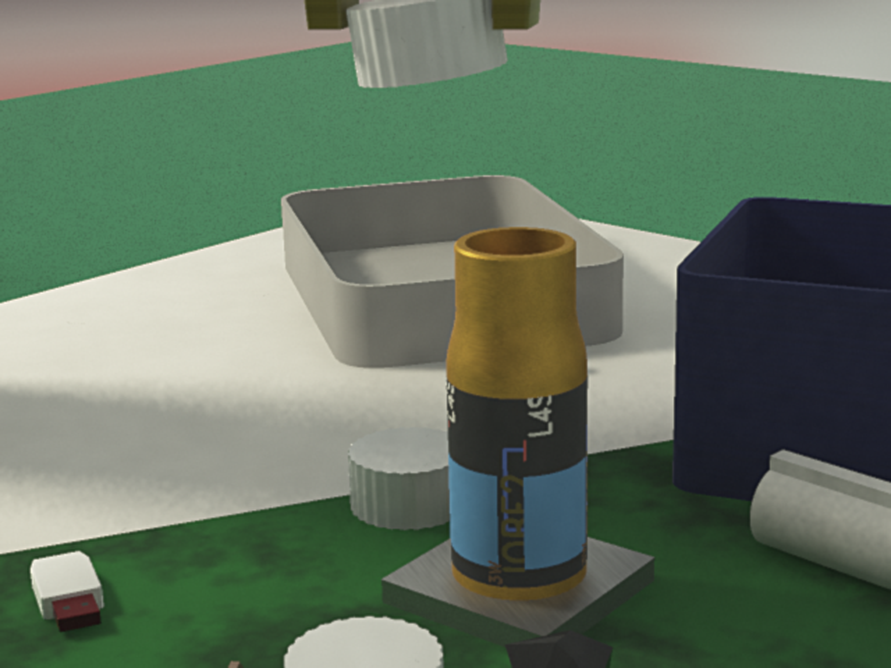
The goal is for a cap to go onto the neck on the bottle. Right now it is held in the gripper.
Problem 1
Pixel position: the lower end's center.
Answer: [432, 72]
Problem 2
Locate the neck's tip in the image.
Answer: [515, 241]
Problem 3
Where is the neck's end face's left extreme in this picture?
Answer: [456, 243]
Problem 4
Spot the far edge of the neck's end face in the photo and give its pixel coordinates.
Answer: [513, 227]
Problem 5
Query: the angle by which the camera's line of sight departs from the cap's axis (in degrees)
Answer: 83°
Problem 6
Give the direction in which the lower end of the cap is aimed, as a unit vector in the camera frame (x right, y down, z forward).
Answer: [0.16, 0.95, 0.28]
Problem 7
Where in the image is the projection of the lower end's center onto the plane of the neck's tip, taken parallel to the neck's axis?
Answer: [438, 246]
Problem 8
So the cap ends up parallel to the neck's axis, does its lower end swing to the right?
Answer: No
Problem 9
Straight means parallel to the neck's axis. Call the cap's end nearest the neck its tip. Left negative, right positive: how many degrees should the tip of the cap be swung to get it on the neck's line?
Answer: -7°
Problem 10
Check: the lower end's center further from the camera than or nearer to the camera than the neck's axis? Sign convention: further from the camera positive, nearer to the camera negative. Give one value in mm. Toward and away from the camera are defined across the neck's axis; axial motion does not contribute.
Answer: -2.6
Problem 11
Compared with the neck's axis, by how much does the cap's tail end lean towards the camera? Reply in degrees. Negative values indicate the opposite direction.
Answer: -2
